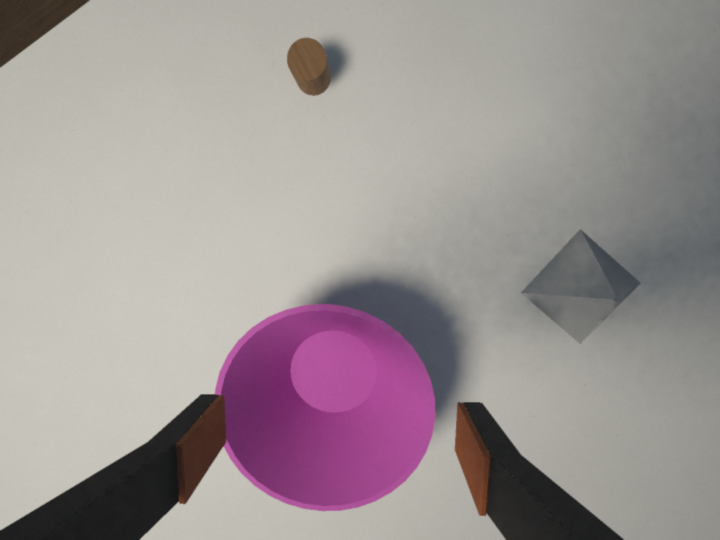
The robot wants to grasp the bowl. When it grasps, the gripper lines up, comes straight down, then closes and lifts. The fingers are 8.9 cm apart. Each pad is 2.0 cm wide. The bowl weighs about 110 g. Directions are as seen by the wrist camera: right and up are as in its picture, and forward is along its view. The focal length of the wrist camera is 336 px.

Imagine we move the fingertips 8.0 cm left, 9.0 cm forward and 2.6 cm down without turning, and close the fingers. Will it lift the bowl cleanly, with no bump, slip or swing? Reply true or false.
false

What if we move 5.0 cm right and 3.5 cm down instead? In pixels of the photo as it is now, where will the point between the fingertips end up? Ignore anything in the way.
(469, 513)

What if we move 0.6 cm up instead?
(339, 405)

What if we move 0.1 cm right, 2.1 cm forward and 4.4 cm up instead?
(344, 303)
